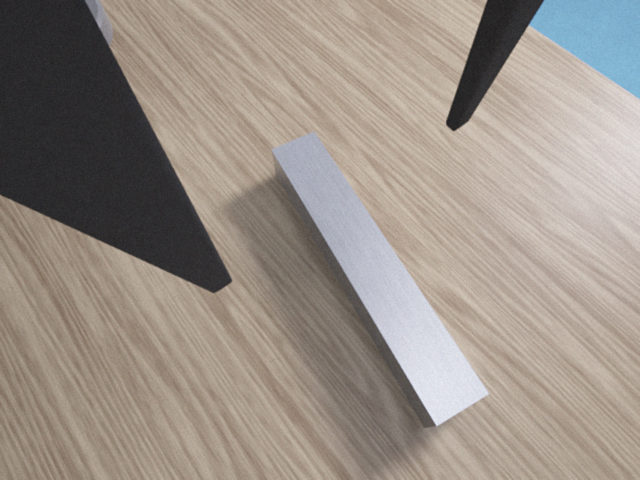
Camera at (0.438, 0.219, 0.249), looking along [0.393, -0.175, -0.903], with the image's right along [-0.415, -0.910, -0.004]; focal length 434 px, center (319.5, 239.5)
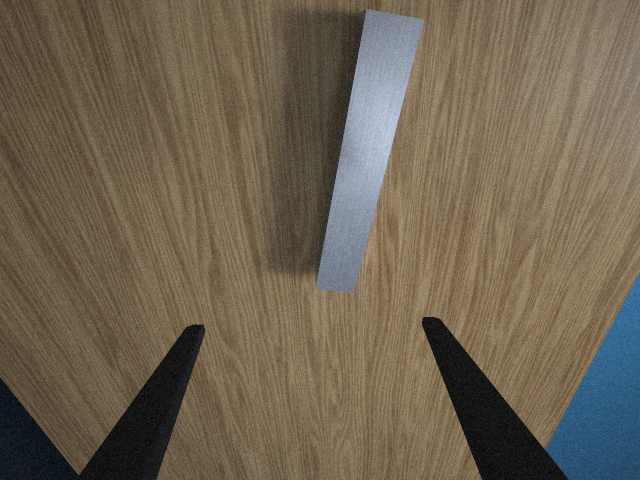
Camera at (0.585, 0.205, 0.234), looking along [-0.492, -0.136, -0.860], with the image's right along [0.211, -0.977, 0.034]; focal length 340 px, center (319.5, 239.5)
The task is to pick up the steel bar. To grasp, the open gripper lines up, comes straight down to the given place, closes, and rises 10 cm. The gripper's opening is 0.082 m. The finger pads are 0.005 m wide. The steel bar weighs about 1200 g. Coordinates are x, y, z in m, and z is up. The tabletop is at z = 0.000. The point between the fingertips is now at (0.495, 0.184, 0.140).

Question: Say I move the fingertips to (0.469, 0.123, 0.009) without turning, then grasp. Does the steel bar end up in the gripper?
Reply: No

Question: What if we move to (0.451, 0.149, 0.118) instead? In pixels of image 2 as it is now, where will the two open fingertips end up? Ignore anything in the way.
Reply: (282, 368) and (443, 362)

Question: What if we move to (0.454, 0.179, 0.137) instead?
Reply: (212, 390) and (396, 383)

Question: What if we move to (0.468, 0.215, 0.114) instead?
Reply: (148, 319) and (323, 313)

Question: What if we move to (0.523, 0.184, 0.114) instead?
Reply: (224, 229) and (428, 224)
